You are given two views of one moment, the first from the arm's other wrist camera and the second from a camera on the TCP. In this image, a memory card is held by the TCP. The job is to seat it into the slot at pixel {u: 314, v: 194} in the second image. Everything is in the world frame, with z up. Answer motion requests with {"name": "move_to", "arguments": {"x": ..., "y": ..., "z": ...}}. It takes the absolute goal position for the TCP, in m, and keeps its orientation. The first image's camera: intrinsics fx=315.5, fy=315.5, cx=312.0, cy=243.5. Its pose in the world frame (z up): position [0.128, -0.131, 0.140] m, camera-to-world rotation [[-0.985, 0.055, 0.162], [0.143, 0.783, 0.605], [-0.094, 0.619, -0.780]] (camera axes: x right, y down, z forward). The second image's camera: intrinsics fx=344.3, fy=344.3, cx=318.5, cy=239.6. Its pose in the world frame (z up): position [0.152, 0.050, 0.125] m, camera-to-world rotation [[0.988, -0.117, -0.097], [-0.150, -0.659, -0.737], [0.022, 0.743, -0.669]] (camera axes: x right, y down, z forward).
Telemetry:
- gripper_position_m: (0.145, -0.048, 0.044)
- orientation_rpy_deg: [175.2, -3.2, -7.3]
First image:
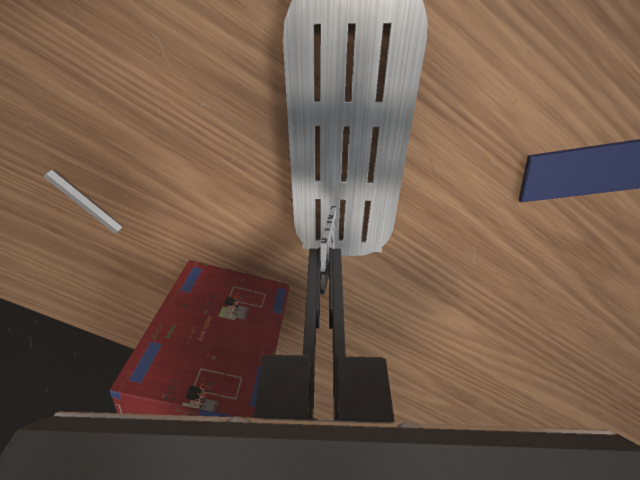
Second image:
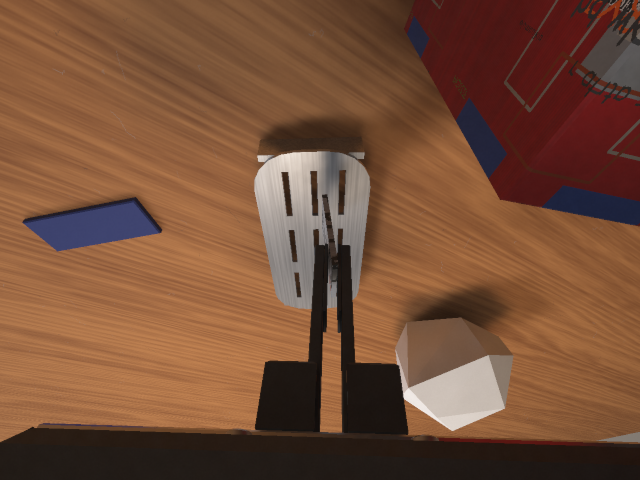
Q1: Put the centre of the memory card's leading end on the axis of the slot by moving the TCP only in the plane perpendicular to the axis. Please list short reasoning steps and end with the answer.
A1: Now at (0.145, -0.048, 0.044)
Move by (-0.004, 0.003, 0.000)
x: 0.145 - 0.004 = 0.141
y: -0.048 + 0.003 = -0.045
z: 0.044 + 0.000 = 0.044
Answer: {"name": "move_to", "arguments": {"x": 0.141, "y": -0.045, "z": 0.044}}

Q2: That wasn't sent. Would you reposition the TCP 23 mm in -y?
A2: {"name": "move_to", "arguments": {"x": 0.145, "y": -0.071, "z": 0.044}}
